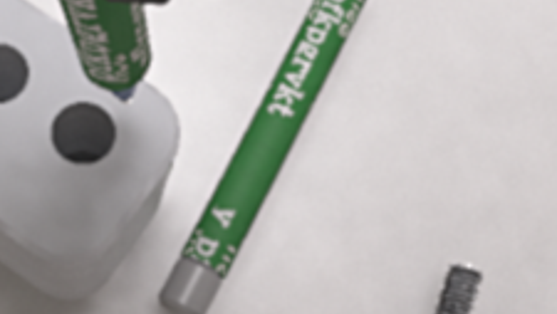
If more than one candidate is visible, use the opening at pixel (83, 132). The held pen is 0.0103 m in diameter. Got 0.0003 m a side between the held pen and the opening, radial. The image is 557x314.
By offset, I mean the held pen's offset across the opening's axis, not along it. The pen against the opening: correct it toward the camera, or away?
toward the camera
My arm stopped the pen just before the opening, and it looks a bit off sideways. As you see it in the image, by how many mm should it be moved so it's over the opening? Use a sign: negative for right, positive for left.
+6.7 mm
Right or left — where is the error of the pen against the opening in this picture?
Right
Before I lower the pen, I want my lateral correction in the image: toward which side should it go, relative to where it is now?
The left.
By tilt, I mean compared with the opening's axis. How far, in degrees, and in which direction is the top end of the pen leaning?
7° to the left
